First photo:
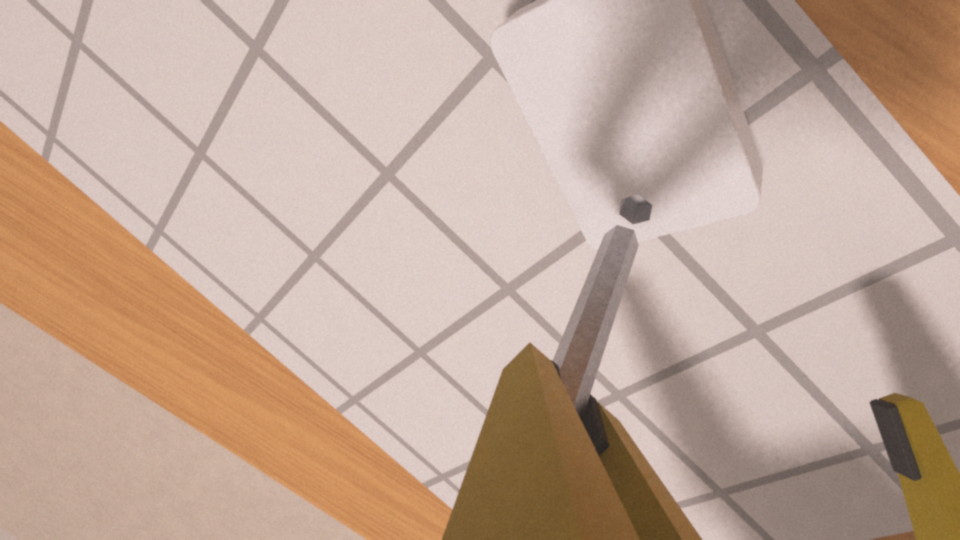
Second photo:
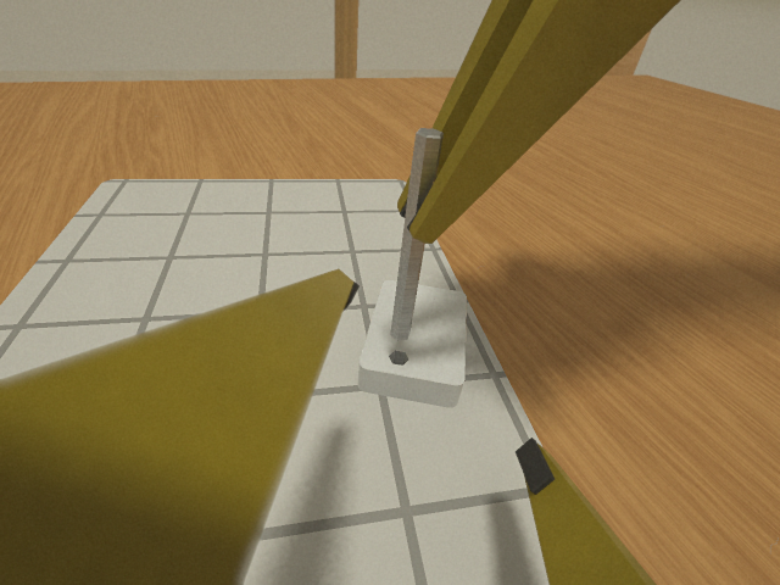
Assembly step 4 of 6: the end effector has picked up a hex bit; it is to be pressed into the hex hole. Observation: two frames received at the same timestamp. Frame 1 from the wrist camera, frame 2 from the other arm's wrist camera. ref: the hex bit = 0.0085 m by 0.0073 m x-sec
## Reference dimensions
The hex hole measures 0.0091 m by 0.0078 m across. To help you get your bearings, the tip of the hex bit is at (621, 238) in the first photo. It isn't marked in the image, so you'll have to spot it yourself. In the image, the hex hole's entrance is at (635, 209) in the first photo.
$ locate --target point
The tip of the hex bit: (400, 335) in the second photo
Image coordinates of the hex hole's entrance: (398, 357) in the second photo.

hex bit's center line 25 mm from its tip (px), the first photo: (598, 301)
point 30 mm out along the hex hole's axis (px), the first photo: (610, 277)
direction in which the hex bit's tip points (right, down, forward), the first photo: [0.36, -0.56, 0.75]
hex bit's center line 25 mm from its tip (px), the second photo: (407, 287)
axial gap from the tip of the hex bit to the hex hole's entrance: 13.6 mm
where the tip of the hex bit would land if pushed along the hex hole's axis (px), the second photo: (397, 357)
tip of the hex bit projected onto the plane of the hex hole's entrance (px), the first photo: (632, 210)

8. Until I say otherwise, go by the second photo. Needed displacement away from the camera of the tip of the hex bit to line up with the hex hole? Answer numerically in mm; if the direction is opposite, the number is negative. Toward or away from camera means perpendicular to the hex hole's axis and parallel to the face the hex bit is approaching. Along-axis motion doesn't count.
0.0

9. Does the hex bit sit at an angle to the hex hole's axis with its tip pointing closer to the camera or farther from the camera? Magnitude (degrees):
0°

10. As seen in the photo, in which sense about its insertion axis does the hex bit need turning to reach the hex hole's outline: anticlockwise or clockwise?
clockwise

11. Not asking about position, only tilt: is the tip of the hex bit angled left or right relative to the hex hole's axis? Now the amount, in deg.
0°

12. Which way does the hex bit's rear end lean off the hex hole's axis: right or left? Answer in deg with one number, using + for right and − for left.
0
